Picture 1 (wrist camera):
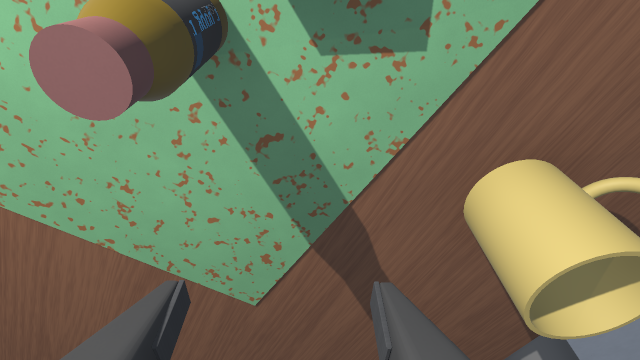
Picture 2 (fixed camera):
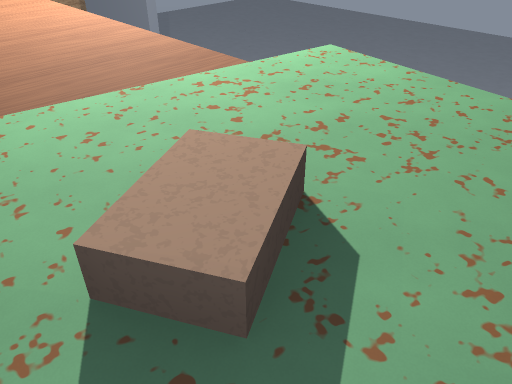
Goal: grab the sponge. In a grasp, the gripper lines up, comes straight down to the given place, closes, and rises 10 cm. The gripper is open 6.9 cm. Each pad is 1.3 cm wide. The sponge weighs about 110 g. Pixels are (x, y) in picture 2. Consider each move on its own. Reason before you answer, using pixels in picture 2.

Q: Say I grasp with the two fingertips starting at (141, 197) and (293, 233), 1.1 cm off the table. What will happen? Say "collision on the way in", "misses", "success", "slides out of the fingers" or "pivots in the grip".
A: Way in: clear.
The fingers overlap it by 1.4 cm from their tips.
Width at the pads: 5.9 cm
Once gripped, the pads press on it head-on.
Weight: about 110 g
Center of mass: (212, 212), 0.1 cm horizontally from the middle of where it's gripped
The pads can hold that.
Answer: success

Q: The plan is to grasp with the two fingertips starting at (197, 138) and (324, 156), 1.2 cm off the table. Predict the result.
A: Way in: clear.
Between the pads: nothing. They close 0.9 cm to the side of it.
Answer: The fingers miss it, and close on air.

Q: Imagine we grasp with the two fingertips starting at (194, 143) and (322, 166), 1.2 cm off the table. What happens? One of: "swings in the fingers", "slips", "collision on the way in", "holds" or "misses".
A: Way in: clear.
The fingers overlap it by 1.3 cm from their tips.
They meet a corner or a slope.
That's too steep for friction to hold.
Answer: slips

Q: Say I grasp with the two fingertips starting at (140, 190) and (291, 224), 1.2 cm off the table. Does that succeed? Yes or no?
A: Way in: clear.
The fingers overlap it by 1.3 cm from their tips.
Width at the pads: 5.9 cm
Once gripped, the pads press on it head-on.
Weight: about 110 g
Center of mass: (212, 212), 0.3 cm horizontally from the middle of where it's gripped
The pads can hold that.
Answer: Yes

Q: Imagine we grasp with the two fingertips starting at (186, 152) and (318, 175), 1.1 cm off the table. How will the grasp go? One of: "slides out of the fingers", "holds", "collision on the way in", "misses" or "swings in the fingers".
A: Way in: clear.
The fingers overlap it by 1.5 cm from their tips.
Width at the pads: 5.8 cm
Once gripped, the pads press on it head-on.
Weight: about 110 g
Center of mass: (212, 212), 4.4 cm horizontally from the middle of where it's gripped
The pads can hold that.
Answer: holds

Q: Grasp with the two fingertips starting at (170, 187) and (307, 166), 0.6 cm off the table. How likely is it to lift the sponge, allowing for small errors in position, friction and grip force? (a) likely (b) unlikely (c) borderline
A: Way in: a finger hits the sponge at (163, 156).
Answer: b
